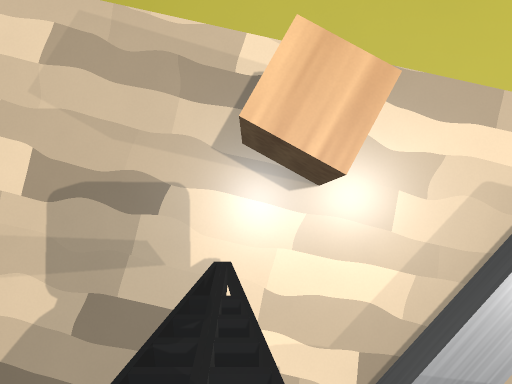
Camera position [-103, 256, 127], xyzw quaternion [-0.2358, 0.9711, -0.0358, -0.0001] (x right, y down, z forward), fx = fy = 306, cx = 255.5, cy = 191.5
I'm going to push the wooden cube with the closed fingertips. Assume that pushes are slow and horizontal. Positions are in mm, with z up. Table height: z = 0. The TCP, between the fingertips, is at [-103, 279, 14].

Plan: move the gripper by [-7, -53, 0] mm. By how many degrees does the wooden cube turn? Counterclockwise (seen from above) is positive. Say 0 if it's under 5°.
12

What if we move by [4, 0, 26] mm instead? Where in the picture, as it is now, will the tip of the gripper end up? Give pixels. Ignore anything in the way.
[200, 282]

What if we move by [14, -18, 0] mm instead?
[210, 210]
